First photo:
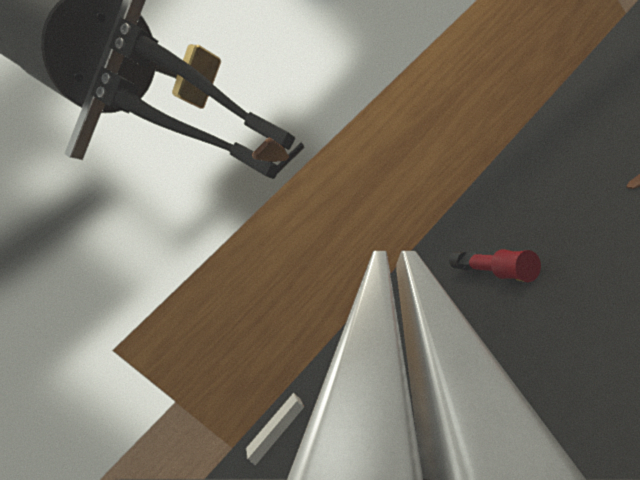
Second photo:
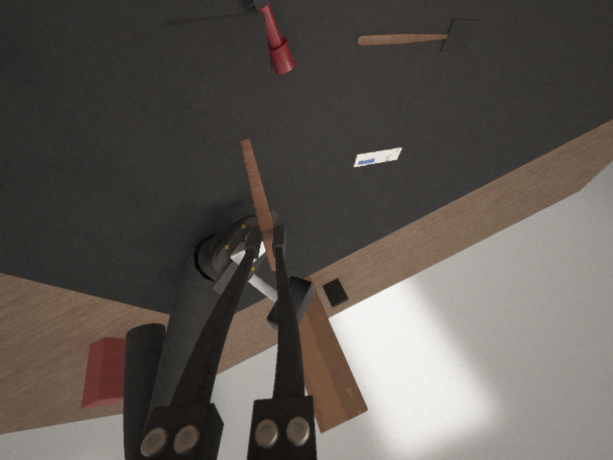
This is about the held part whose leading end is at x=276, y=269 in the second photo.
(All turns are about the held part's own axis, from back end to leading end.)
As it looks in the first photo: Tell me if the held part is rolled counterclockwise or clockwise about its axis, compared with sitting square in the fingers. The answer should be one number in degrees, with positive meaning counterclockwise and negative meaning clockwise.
-18
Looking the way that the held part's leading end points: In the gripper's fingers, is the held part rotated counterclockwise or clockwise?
counterclockwise
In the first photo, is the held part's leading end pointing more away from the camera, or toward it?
toward
